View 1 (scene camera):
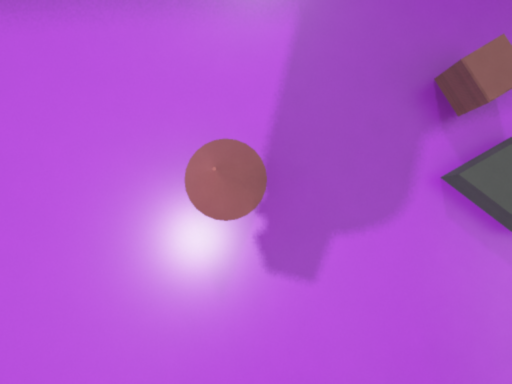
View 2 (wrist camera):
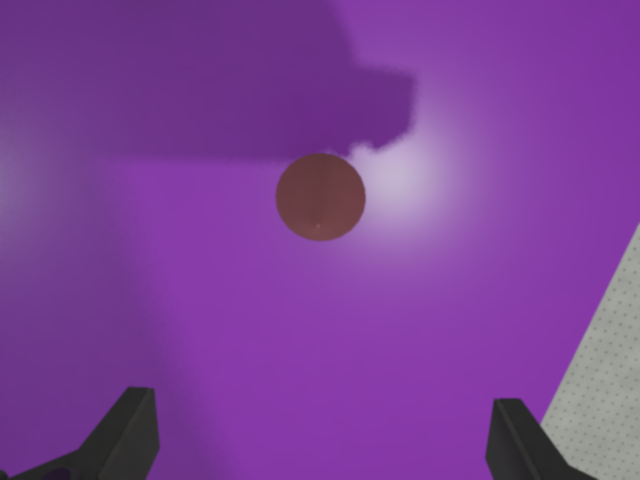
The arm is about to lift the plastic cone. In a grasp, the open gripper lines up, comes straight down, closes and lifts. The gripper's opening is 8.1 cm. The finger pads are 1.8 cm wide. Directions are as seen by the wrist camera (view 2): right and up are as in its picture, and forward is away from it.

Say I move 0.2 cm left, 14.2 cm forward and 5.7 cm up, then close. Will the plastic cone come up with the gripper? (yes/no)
yes
